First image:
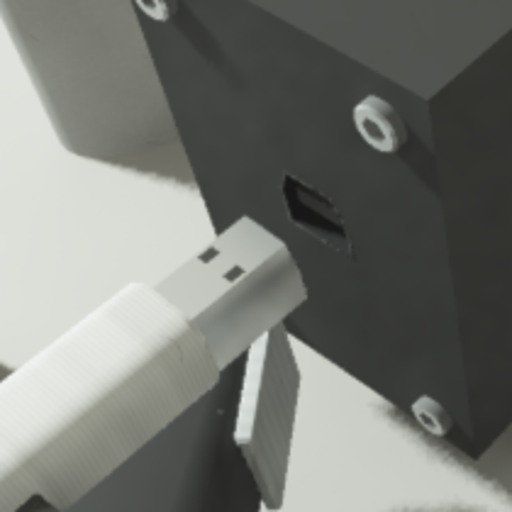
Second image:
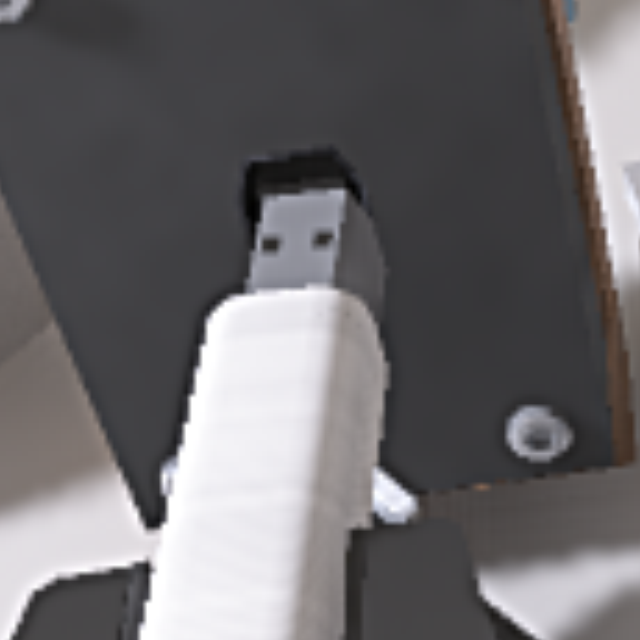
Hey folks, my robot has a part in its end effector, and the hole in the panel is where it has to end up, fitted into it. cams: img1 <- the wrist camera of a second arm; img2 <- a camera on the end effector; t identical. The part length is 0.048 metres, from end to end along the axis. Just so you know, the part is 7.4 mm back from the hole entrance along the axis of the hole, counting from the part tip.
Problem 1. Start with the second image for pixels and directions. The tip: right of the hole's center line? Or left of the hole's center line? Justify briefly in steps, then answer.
Tip at (318, 232), hole at (302, 200)
Gap along the axis ≈ 7.4 mm
Pushed straight in, it lands at (324, 171)
Its miss has a component of 18.9 px right
Scale that way ≈ 14.05 px/mm
Offset = 18.9 / 14.05 = 1.3 mm
Answer: right
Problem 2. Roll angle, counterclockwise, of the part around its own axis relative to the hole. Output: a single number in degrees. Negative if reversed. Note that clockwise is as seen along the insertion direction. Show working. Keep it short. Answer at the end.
Across its tip, its midline runs from (261, 239) to (375, 226)
Matched to the hole, that would run from (261, 239) to (375, 226)
So it's rolled about 0°
Answer: 0
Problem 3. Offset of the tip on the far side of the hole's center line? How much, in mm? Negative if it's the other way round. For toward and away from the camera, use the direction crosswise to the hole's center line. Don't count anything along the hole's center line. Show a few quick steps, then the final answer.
The second image: tip at (318, 232), hole at (302, 200)
The first image: tip at (274, 252), hole at (314, 212)
Let g be the gap along the axis, d the offset away from the second image's camera, and s the offset to the right in the second image
s ≈ 1.3 mm
In the second image it looks 2.1 mm out along the axis: 0.59 g + 0.8 d - 0.01 s = 2.1
In the first image it looks 5.5 mm out along the axis: 0.92 g + 0.37 d - 0.13 s = 5.5
Solving: g = 7.3 mm, d = -2.7 mm
Answer: -2.7
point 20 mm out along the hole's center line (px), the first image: (168, 339)
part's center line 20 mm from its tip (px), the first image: (111, 384)
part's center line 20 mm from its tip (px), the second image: (286, 428)
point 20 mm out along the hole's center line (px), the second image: (283, 380)
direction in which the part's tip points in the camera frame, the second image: [-0.06, -0.67, 0.74]
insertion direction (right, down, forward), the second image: [-0.10, -0.66, 0.74]
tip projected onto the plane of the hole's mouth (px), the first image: (326, 207)
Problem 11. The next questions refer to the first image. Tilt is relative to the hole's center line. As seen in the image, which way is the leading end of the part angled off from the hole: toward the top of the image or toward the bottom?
bottom
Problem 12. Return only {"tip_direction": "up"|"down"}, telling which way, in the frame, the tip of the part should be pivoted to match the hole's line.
{"tip_direction": "up"}
